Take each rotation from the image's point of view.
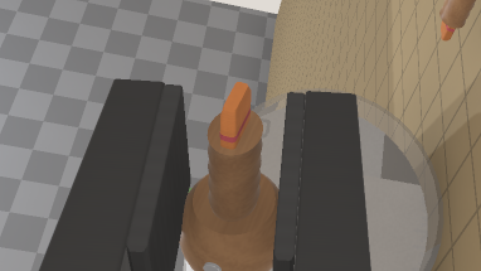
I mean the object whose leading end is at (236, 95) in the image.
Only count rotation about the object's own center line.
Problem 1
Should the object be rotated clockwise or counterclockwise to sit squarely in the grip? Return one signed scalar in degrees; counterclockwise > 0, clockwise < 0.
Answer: +14
